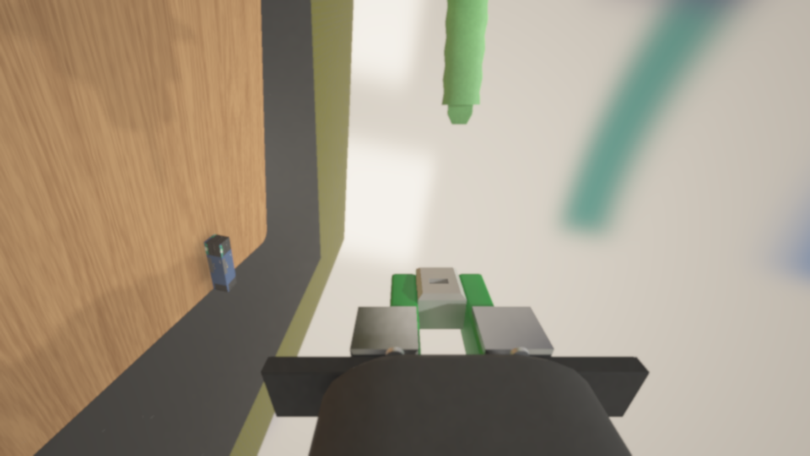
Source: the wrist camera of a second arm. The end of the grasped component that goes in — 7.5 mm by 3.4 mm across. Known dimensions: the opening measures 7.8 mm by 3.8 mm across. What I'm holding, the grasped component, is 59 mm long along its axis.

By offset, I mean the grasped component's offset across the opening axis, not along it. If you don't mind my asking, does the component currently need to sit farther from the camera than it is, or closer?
farther
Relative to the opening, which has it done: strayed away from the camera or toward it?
toward
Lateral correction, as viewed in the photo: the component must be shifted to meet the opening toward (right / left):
Left
